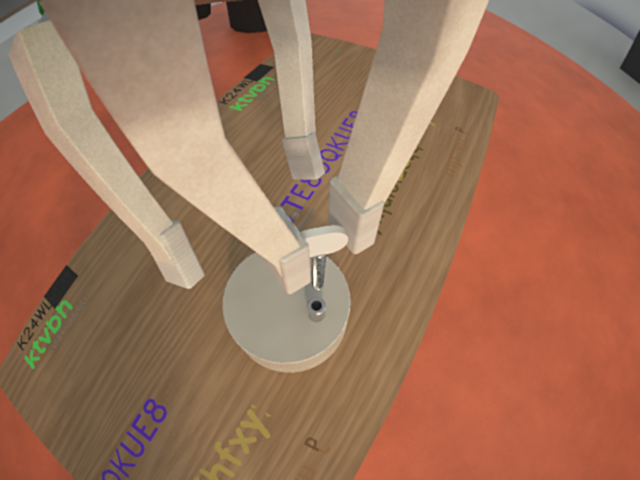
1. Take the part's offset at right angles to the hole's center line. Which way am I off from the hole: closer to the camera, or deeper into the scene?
Closer to the camera.
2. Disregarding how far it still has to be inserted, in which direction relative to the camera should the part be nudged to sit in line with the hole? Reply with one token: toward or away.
away
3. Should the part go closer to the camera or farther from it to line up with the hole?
Farther
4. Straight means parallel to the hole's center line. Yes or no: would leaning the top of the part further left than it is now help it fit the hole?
yes
